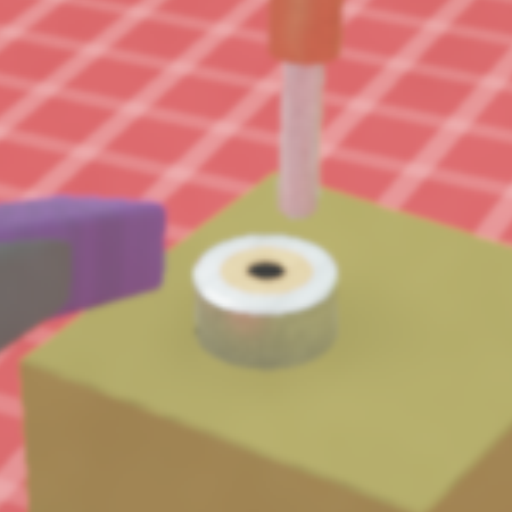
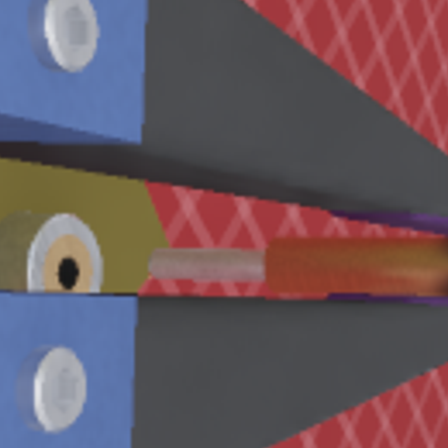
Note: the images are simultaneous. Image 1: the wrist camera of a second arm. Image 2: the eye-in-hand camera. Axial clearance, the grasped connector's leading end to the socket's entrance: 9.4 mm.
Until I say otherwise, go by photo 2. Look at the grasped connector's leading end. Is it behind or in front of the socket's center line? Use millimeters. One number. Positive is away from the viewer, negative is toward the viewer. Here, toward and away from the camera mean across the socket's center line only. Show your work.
Photo 2: tip at (154, 263), socket at (68, 273)
Photo 1: tip at (297, 211), socket at (266, 270)
Let g be the gap along the axis, d the offset away from photo 2's camera, and s the offset downward in photo 2
s ≈ -1.8 mm
In photo 2 it looks 10.5 mm out along the axis: 0.8 g + 0.6 d = 10.5
In photo 1 it looks 5.9 mm out along the axis: 0.86 g - 0.49 d - 0.16 s = 5.9
Solving: g = 9.4 mm, d = 5.0 mm
=> 5.0
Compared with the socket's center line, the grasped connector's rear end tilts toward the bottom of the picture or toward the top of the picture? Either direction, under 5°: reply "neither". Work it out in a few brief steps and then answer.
Tip at (154, 263)
30 mm back along its center line: (365, 266)
If it were straight, that would be at (365, 274)
The difference has a component of 8.6 px toward the top of the picture
At about 8.23 px/mm, that's 8.6 / 8.23 = 1.0 mm
Its rear end leans asin(1.0 / 30) = 2° that way, so its tip points toward the bottom of the picture
=> neither
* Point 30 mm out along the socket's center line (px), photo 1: (265, 9)
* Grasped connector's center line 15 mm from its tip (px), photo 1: (303, 77)
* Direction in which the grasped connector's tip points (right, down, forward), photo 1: [-0.01, 0.89, 0.46]
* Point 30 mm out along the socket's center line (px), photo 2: (276, 284)
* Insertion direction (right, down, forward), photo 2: [-0.94, -0.06, 0.32]
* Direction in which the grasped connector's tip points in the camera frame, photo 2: [-0.94, -0.03, 0.33]
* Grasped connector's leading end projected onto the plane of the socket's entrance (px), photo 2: (92, 260)
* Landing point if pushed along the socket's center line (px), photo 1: (297, 291)
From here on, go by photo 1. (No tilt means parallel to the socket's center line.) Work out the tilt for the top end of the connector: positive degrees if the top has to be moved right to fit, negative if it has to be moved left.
-2°
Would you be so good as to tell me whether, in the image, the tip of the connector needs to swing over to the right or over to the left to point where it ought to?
It needs to swing 2° over to the right.
